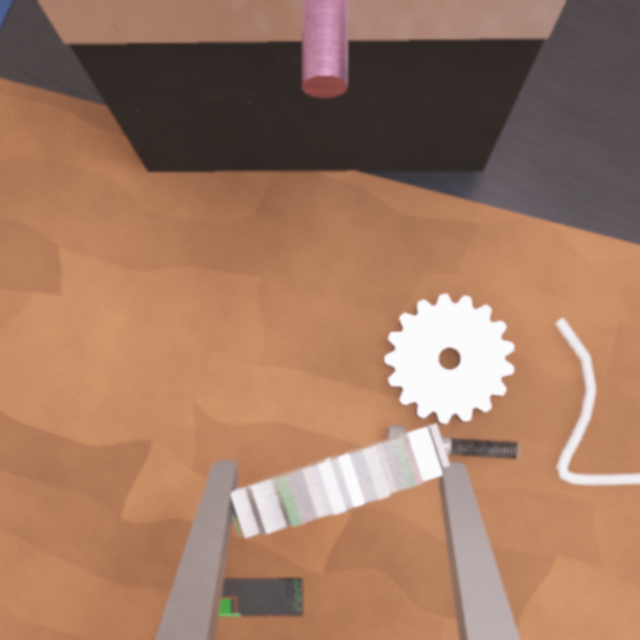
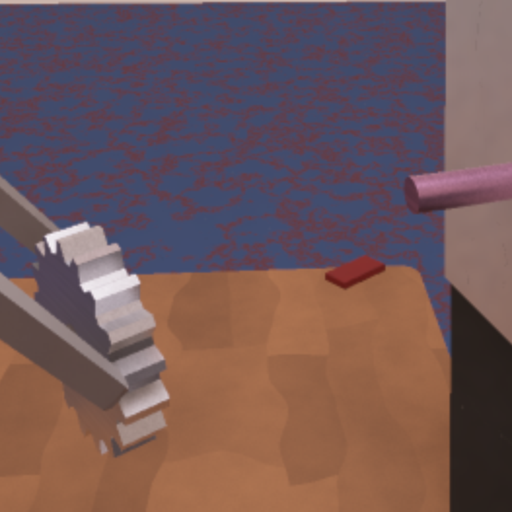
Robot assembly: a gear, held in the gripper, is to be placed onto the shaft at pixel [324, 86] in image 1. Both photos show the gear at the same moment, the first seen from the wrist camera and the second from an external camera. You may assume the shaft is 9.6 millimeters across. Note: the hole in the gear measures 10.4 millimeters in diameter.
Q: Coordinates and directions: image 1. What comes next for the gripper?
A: Tilt the gear's rear end 19 deg left and 3 deg to the near side, pivoting on its leading end. Move the gear 2 mm left and 23 mm to the near side. Then push it straight on.
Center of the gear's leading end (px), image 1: (329, 459)
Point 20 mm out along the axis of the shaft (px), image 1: (324, 182)
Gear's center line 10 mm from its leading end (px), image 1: (342, 498)
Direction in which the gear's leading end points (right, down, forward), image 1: [-0.31, -0.95, -0.05]
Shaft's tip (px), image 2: (411, 195)
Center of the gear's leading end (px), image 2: (116, 329)
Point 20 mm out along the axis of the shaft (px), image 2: (337, 206)
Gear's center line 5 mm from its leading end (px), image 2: (97, 336)
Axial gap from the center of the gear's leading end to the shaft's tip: 78 mm
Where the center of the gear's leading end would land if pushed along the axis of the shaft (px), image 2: (414, 279)
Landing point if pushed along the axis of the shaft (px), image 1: (332, 134)
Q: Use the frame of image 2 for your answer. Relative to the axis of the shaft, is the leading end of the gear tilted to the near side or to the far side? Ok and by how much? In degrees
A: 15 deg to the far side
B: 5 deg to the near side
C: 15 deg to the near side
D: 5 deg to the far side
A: A
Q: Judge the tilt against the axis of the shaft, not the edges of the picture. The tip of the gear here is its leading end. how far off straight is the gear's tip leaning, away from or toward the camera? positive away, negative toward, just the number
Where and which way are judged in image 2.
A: +15°
